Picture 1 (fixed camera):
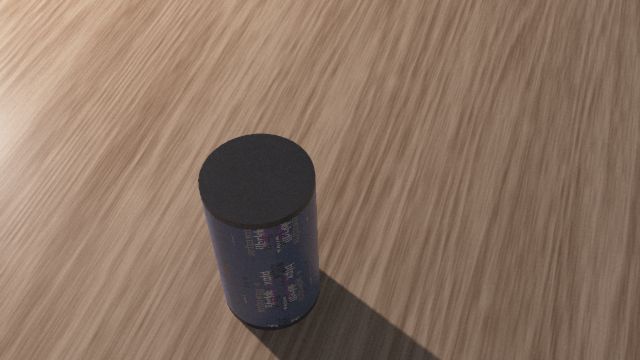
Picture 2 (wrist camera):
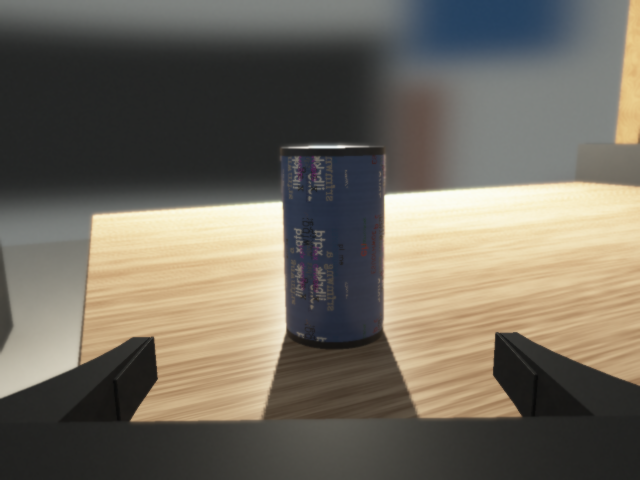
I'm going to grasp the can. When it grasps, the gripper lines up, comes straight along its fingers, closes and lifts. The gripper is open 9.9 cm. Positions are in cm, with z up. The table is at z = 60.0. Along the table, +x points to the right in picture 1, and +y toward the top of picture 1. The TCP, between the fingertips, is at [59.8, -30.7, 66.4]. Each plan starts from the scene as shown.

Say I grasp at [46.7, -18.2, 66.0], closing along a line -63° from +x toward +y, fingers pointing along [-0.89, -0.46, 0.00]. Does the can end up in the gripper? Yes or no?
Yes

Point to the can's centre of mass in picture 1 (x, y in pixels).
[265, 237]

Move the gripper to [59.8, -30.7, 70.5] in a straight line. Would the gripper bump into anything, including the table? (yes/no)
no

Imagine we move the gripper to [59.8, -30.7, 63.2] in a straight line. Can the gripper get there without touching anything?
Yes.

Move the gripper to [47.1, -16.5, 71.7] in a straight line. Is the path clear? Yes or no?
Yes
